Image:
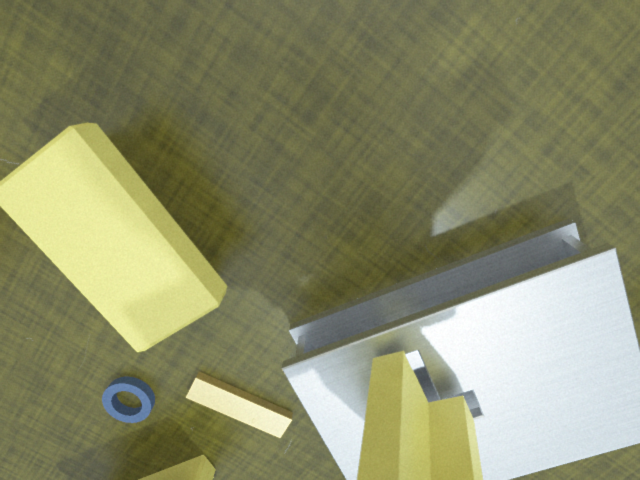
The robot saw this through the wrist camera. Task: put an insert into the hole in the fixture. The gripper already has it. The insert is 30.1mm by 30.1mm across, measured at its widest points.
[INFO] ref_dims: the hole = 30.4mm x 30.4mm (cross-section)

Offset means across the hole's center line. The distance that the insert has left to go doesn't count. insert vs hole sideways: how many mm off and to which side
3.3 mm, left

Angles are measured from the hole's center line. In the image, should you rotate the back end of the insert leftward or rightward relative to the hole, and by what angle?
Rightward, 10°

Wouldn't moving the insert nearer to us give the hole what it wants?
No

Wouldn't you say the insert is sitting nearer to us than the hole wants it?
Yes
